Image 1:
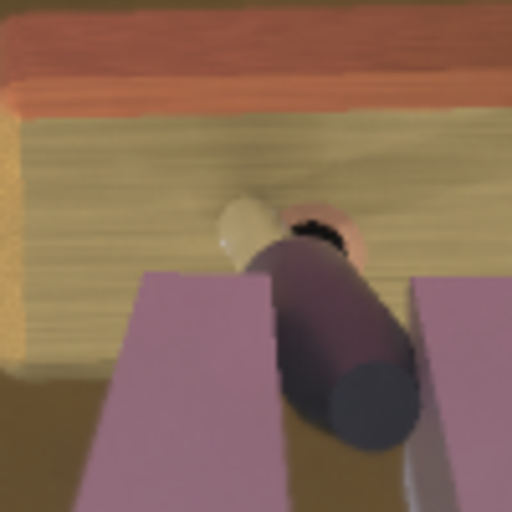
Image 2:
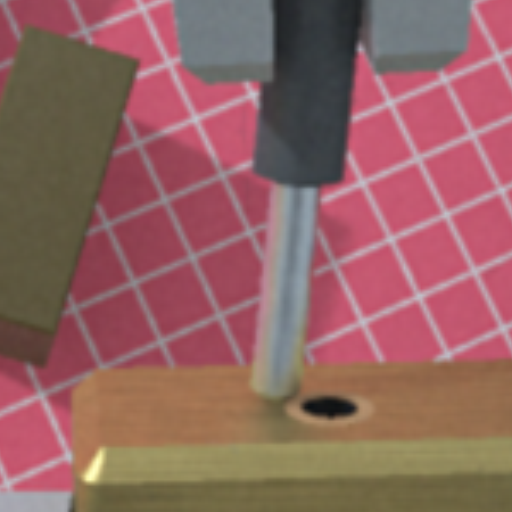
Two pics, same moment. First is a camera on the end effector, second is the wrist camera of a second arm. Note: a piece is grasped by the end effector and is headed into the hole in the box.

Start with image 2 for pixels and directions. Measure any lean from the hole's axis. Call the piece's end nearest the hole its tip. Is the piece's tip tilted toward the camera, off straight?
Yes.
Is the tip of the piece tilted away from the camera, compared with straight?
No
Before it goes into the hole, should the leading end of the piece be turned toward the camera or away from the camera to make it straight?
away
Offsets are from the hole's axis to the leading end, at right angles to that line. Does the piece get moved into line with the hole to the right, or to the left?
right
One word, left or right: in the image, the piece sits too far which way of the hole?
left
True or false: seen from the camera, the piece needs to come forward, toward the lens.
True
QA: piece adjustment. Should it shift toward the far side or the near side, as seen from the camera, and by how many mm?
Near side, 1.6 mm
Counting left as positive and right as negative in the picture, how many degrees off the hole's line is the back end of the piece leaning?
-5°
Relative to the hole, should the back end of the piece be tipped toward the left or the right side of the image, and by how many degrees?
Toward the left side, 5 degrees
